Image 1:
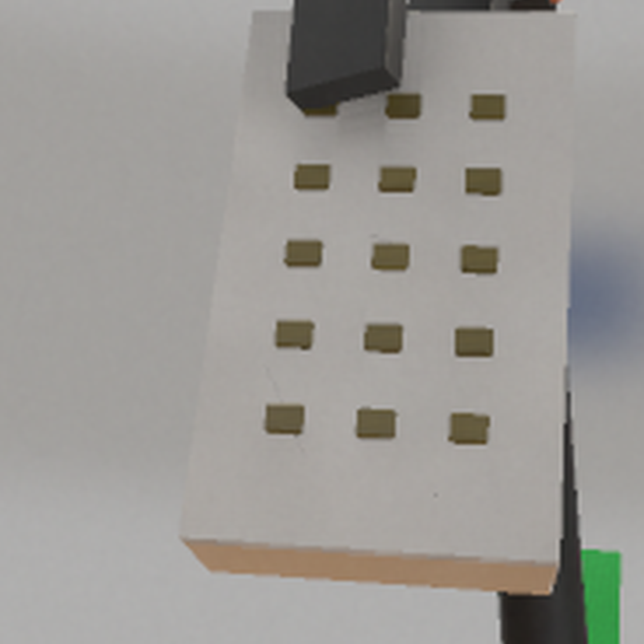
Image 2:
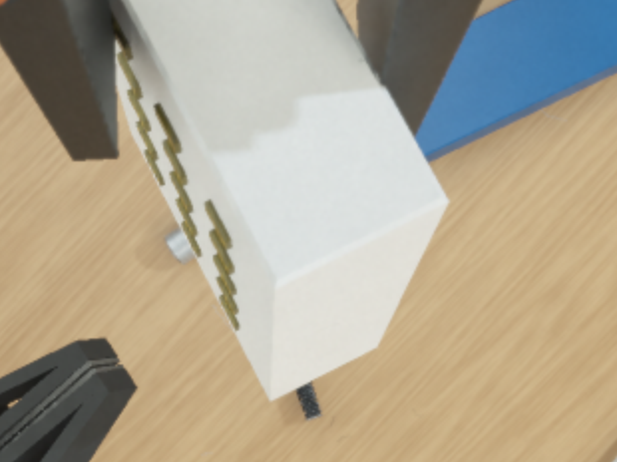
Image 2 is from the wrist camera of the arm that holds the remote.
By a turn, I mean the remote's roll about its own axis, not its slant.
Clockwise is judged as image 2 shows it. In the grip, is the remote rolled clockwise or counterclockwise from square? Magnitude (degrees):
Counterclockwise, 24 degrees
